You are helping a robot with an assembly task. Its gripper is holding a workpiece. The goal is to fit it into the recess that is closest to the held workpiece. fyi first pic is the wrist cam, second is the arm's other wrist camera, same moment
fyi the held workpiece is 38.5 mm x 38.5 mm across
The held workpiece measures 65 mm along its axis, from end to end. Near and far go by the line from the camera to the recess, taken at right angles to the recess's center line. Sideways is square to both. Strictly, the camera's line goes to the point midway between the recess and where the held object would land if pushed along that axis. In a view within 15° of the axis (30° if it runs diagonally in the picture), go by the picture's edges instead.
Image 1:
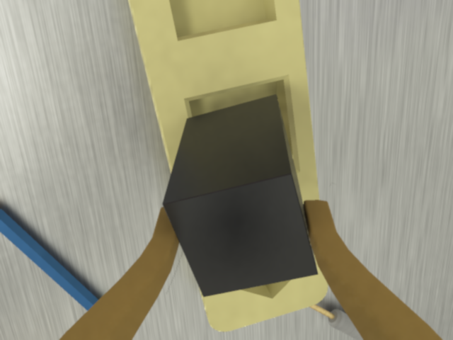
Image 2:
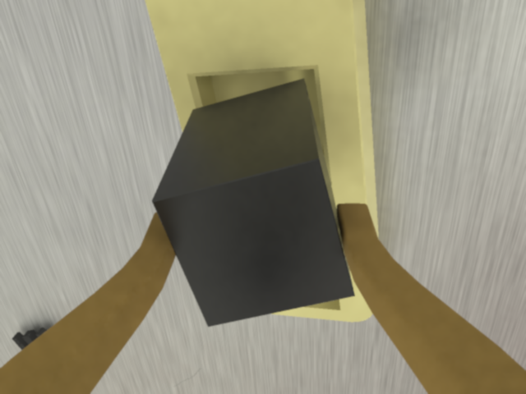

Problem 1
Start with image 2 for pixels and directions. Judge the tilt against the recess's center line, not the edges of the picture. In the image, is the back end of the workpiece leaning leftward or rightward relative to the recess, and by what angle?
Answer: Rightward, 10°
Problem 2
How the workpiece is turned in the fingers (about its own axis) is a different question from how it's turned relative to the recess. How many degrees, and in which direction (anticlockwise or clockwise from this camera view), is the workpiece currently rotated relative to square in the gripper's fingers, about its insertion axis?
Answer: 13°, anticlockwise
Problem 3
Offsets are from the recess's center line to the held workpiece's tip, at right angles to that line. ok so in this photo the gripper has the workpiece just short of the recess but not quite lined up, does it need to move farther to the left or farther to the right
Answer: farther to the left
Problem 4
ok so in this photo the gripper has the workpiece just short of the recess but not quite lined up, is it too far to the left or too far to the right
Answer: too far to the right
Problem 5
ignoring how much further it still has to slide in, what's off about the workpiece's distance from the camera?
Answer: it's too close
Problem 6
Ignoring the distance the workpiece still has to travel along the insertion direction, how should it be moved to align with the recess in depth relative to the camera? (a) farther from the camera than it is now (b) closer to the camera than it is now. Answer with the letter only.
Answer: a
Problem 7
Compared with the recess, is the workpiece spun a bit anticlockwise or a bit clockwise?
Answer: anticlockwise
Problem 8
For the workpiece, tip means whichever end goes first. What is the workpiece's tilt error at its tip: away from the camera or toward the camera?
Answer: The tip is off by 14° away from the camera.
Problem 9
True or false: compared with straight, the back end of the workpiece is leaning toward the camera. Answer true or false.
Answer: true
